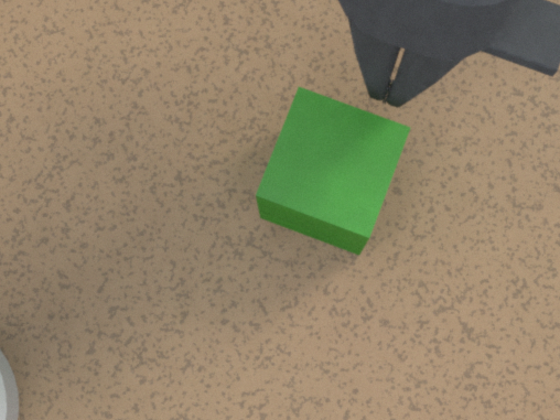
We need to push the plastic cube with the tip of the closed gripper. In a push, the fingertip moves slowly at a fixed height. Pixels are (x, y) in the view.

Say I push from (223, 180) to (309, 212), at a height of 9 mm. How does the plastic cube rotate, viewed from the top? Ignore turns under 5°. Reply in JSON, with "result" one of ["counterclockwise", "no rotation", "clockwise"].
{"result": "counterclockwise"}
